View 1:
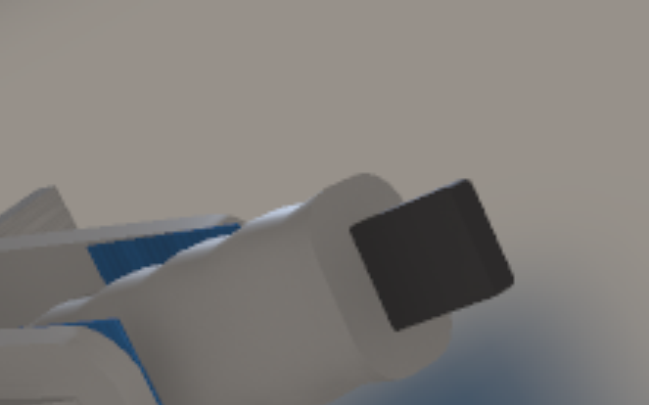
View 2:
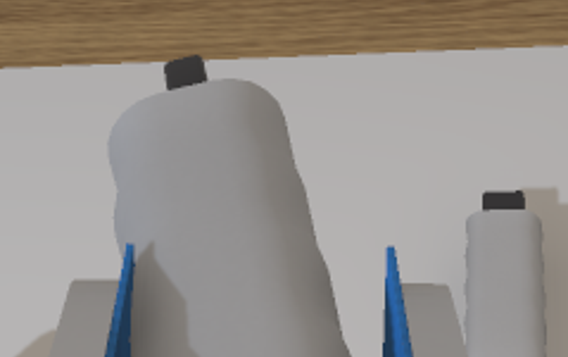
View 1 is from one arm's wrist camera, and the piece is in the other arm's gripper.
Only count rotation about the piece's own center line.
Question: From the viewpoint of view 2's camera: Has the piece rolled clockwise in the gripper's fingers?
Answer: no
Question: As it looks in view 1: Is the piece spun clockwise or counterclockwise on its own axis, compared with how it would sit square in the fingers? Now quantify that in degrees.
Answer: clockwise, 12 degrees
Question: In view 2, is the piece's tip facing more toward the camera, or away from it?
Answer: away
